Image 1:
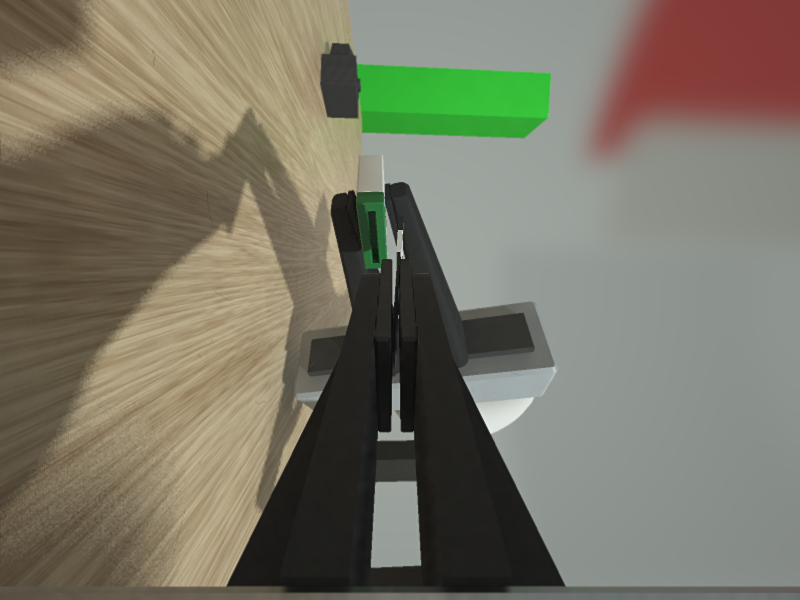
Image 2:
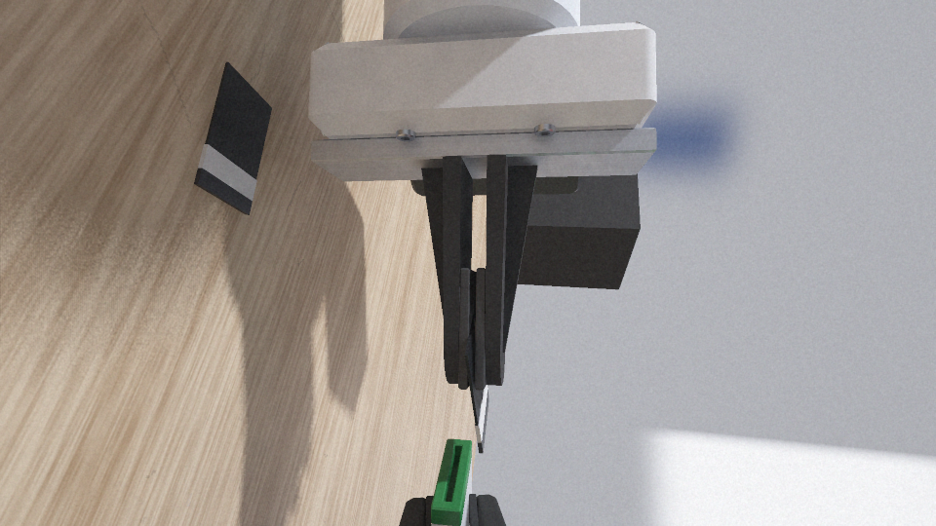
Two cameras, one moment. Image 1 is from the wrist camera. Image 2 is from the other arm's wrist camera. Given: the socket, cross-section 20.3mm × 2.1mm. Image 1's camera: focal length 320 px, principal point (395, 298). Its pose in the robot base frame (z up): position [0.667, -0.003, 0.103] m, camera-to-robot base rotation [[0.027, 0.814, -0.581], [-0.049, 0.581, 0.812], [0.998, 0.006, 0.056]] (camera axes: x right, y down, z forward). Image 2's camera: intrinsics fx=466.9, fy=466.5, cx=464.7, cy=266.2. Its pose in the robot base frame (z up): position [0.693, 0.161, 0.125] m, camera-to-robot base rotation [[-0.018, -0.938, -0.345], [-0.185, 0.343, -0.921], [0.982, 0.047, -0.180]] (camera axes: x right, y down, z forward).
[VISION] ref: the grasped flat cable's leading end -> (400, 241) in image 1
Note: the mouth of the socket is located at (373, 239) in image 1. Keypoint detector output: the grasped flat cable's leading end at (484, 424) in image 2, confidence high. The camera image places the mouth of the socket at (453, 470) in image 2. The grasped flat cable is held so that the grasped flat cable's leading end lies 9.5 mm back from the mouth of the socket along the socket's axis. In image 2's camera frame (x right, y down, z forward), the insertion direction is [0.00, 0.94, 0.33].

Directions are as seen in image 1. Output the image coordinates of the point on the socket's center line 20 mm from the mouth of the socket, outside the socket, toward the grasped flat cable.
(373, 293)
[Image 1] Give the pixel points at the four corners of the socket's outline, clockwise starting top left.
(366, 212), (374, 211), (378, 263), (372, 263)
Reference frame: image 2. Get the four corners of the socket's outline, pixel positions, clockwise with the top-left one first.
(454, 444), (461, 445), (451, 500), (443, 500)
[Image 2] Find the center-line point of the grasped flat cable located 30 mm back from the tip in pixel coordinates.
(472, 337)
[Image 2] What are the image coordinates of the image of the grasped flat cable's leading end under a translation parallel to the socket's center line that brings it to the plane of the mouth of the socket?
(484, 452)
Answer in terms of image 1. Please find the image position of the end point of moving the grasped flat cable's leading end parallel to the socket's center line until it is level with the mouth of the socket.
(399, 217)
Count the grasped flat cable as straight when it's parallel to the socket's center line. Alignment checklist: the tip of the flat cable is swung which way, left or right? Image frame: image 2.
right
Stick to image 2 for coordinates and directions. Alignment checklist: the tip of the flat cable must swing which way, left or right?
left
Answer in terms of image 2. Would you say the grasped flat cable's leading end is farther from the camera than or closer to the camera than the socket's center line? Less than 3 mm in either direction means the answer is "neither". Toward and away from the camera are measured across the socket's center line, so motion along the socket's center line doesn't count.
Farther
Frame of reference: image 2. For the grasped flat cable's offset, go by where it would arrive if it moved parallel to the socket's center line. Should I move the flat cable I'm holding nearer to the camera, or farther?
I should move it nearer.
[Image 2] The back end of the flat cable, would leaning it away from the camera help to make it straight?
Yes
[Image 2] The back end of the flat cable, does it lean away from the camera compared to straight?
No
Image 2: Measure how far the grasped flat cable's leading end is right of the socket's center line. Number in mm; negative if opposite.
+8.5
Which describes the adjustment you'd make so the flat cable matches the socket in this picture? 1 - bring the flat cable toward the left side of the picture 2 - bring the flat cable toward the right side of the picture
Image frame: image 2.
1
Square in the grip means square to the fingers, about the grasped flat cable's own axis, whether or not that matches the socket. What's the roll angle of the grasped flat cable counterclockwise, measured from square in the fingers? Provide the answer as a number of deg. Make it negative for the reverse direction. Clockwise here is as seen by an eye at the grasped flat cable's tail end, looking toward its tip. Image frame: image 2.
+0.3
